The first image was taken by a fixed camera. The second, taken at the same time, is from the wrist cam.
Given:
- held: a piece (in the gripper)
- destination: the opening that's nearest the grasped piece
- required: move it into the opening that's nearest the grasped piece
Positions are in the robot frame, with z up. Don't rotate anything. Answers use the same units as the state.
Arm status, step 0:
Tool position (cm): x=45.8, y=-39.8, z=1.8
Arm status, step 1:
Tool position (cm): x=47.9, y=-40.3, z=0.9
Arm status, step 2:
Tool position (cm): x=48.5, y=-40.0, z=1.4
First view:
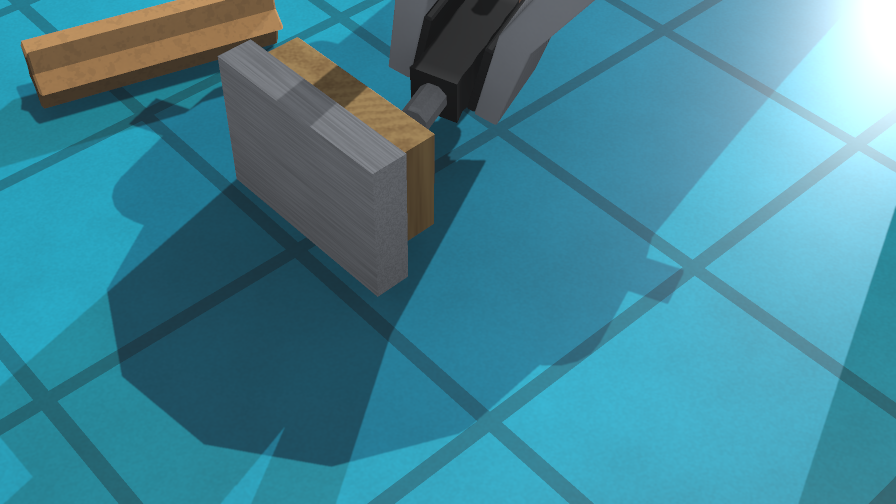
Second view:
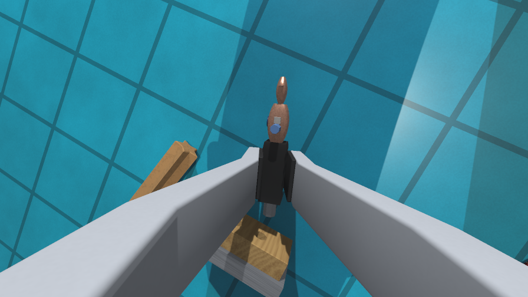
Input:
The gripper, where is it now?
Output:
x=48.5, y=-40.0, z=1.4
